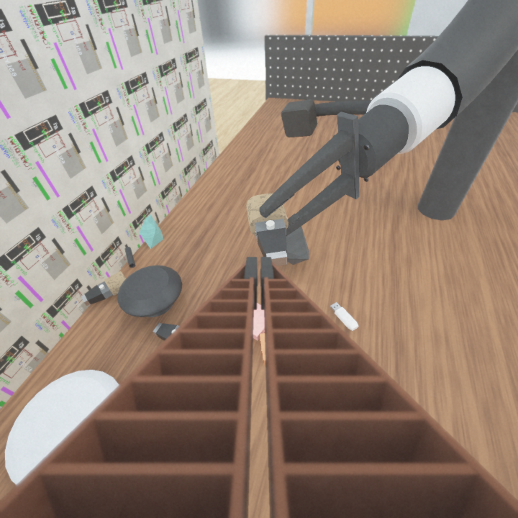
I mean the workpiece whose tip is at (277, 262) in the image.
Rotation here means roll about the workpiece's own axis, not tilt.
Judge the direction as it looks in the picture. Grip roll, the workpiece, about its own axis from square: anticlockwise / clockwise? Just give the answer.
Clockwise

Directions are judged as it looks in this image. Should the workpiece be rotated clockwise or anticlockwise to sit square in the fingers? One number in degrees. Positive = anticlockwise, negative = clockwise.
12
